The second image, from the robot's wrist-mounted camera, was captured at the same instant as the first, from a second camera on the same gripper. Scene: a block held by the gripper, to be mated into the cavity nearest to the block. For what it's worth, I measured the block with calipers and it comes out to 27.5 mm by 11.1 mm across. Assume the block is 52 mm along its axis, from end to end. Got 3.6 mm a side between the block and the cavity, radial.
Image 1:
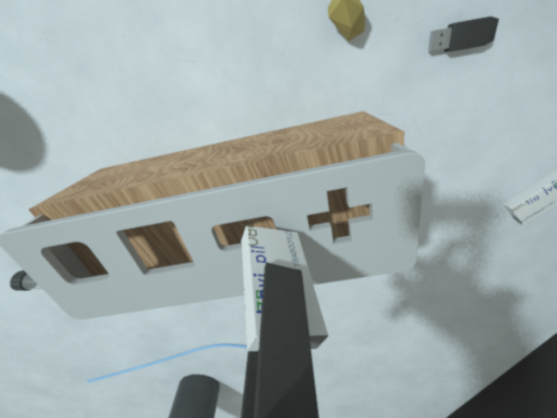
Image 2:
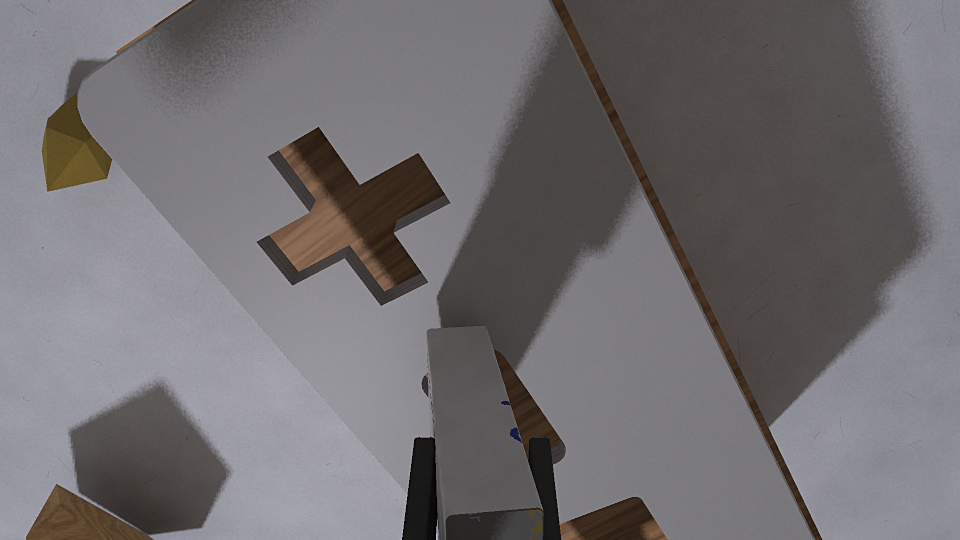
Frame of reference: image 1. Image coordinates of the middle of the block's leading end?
[270, 236]
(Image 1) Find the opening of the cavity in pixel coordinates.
[245, 234]
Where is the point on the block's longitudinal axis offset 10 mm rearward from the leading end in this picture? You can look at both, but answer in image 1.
[272, 251]
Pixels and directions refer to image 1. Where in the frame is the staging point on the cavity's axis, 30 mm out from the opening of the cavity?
[237, 274]
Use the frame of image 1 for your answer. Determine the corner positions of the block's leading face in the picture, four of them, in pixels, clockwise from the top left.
[246, 225], [298, 232], [290, 246], [241, 241]
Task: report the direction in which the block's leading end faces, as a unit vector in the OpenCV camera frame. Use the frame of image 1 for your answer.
[-0.15, -0.63, 0.76]
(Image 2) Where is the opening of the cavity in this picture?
[496, 418]
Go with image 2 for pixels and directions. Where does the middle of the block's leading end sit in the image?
[458, 394]
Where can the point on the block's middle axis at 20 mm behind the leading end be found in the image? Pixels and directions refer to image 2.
[468, 454]
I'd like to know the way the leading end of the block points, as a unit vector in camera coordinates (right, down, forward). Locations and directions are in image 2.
[-0.12, -0.31, 0.94]
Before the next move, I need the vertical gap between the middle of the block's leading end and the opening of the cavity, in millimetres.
6.7
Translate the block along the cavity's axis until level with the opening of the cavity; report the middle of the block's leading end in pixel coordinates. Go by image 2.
[459, 371]
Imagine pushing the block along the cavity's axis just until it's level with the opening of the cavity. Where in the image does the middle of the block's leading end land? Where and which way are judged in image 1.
[270, 229]
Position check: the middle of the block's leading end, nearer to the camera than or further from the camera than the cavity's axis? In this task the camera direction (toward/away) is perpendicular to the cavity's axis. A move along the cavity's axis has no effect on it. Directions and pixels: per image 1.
Nearer
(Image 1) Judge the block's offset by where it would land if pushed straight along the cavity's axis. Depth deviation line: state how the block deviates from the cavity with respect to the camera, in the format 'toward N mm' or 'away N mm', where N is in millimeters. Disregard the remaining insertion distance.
toward 5.3 mm
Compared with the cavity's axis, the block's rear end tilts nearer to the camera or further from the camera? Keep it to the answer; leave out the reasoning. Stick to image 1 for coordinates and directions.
Further
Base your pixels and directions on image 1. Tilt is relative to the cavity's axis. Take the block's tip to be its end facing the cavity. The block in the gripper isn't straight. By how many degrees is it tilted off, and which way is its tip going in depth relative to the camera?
9°, tip toward the camera
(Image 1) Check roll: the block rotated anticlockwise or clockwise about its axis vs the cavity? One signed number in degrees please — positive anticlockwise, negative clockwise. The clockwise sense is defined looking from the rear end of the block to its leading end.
-30
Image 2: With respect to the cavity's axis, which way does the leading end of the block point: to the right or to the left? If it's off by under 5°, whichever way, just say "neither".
Left
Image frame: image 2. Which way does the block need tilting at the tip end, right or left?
Right
